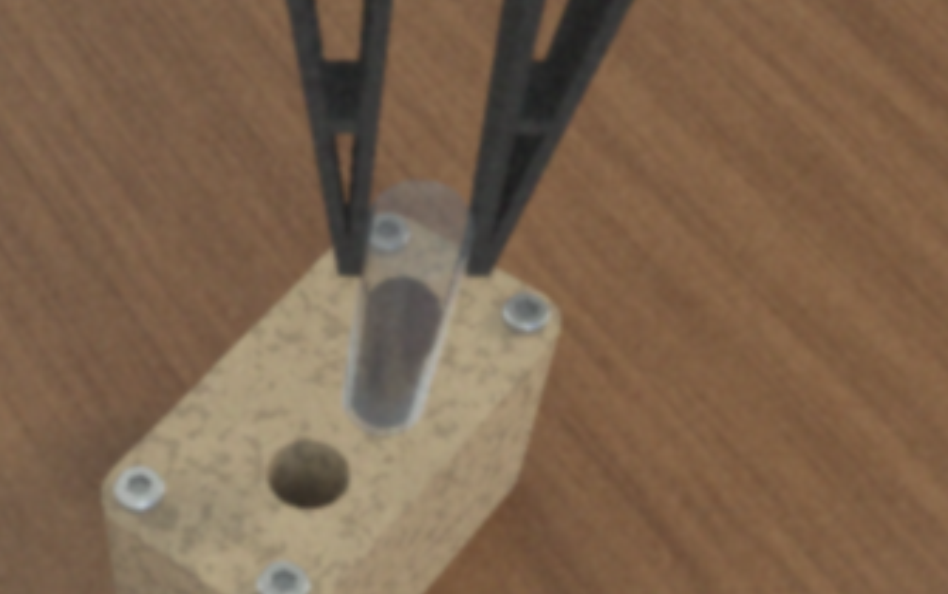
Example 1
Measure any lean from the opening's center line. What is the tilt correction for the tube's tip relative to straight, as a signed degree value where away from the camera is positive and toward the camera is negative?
-17°
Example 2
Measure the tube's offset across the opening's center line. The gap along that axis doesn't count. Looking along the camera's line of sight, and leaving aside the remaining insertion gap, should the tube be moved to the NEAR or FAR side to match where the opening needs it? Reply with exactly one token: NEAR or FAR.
NEAR
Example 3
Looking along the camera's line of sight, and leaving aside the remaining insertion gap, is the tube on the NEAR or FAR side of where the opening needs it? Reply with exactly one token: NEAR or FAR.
FAR
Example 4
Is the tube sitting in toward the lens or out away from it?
out
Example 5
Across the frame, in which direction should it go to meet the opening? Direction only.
left
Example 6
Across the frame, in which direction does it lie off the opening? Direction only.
right
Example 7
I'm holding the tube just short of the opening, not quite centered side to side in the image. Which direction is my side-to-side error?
Rightward.
